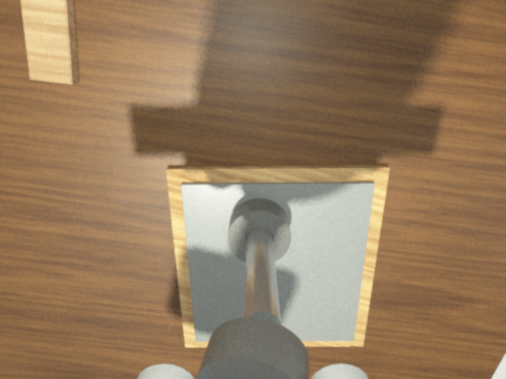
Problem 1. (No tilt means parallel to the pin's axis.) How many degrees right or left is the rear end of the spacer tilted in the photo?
10° left.
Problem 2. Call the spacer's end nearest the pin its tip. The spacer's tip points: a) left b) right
b
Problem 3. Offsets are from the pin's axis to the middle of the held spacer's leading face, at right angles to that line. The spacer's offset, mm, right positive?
-1.4 mm
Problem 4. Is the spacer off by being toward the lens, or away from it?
Toward the lens, 1.6 mm.
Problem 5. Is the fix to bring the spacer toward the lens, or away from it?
Away from the lens, 1.6 mm.
